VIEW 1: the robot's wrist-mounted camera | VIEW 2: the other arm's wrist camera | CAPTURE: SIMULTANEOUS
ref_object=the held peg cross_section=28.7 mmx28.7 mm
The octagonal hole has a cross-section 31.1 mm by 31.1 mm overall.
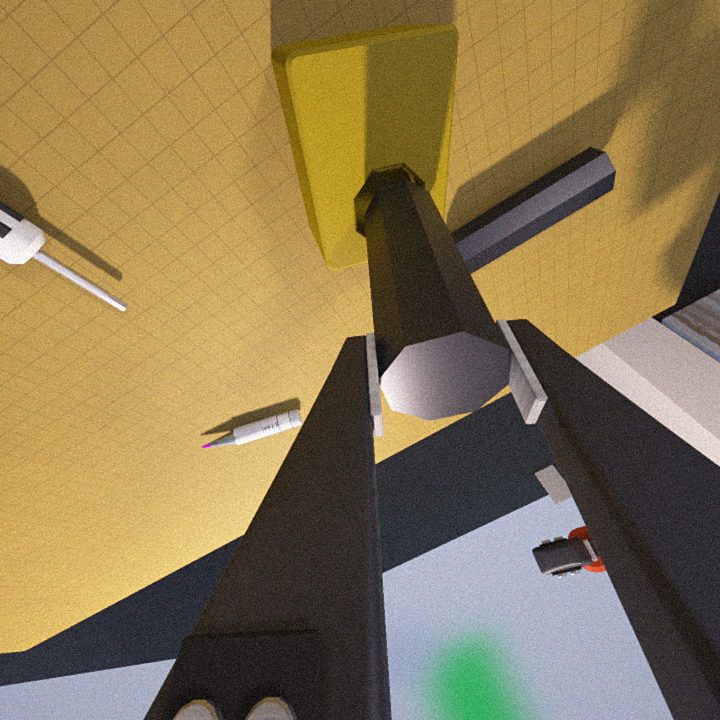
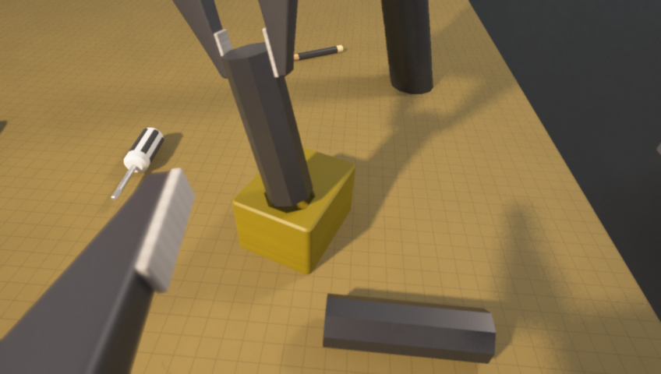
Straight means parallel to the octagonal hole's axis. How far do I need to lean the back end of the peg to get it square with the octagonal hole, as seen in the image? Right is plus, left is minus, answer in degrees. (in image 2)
12°
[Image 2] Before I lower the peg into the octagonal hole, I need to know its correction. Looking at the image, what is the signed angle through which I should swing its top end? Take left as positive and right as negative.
-12°
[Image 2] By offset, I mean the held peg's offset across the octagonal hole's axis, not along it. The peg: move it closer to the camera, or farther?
Farther
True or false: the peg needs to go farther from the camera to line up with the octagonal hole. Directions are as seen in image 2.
True
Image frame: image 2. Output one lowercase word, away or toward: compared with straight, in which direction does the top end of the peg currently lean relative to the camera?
away
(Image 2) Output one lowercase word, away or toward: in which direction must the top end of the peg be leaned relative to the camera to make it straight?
toward
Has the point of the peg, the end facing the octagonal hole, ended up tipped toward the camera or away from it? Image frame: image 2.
Toward the camera
